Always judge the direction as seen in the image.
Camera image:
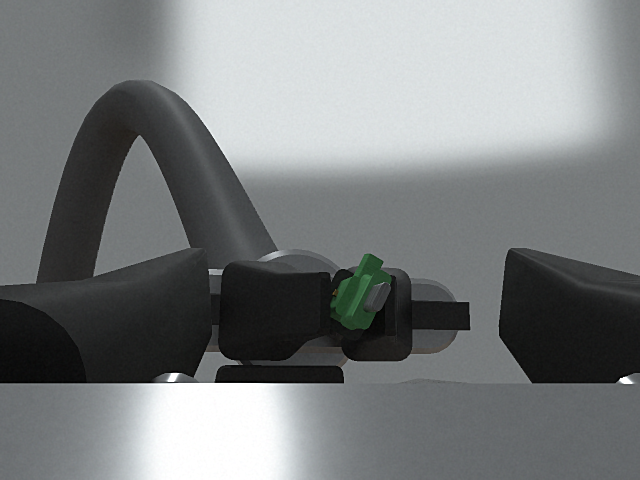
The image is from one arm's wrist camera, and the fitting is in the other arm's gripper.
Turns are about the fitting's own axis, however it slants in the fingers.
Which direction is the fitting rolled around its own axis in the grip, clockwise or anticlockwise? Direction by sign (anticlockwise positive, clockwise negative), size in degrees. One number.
-27
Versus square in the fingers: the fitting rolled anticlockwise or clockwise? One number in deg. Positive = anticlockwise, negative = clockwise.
-27
